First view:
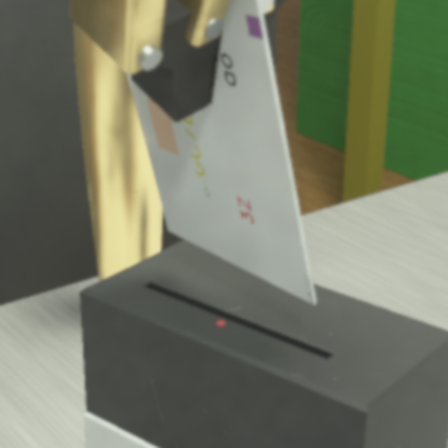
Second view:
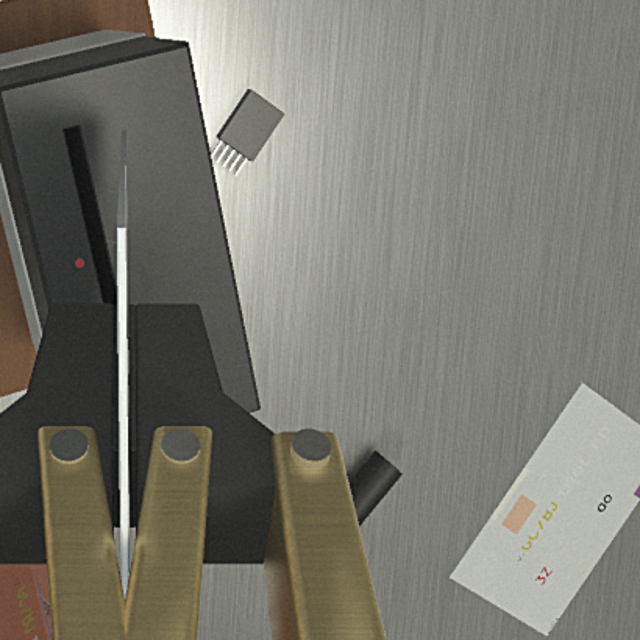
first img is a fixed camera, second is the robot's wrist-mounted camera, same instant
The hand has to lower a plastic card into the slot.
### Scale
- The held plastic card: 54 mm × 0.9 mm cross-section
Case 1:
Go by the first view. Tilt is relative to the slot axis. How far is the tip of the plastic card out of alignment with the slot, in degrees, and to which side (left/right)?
11 degrees, right
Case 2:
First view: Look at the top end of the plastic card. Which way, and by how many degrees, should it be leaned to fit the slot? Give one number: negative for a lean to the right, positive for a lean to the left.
-11°
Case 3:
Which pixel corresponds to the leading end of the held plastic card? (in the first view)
(236, 264)
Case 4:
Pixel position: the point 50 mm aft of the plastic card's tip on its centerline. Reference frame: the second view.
(124, 356)
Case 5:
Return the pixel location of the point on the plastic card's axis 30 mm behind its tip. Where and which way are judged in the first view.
(211, 155)
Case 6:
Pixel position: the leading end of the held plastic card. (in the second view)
(125, 266)
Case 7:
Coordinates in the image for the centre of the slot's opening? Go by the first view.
(233, 317)
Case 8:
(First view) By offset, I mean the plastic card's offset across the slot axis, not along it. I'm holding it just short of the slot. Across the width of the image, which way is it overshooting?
To the right.
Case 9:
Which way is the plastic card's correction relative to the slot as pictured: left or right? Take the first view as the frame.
Left
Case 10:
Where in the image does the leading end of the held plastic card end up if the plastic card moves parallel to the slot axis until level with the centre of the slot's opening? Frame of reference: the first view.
(236, 312)
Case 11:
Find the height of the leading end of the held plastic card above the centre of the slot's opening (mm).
12.9 mm
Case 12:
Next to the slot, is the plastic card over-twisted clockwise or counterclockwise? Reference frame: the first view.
clockwise
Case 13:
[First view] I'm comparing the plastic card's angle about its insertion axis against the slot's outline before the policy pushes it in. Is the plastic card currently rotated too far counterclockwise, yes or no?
No.
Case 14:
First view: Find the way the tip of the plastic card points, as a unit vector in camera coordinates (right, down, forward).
[0.20, 0.83, 0.51]
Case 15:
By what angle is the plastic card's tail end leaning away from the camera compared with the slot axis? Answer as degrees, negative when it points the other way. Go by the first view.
-8
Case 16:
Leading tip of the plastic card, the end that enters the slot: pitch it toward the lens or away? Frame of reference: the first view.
Toward the lens
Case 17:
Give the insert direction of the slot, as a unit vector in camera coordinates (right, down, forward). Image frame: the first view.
[0.00, 0.91, 0.40]
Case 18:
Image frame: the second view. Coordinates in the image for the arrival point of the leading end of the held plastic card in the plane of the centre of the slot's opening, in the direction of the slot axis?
(110, 249)
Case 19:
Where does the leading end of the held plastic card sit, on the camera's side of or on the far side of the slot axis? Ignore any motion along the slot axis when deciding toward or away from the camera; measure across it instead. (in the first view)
far side
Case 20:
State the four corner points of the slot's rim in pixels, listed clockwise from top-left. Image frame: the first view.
(143, 285), (151, 281), (334, 352), (326, 358)
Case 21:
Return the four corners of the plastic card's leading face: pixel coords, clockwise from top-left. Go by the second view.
(121, 137), (126, 137), (128, 389), (124, 389)
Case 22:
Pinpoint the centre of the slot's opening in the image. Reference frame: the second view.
(100, 256)
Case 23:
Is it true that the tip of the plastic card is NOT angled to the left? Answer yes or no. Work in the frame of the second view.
yes
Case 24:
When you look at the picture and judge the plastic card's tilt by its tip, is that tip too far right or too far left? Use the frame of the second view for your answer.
The tip is too far right.
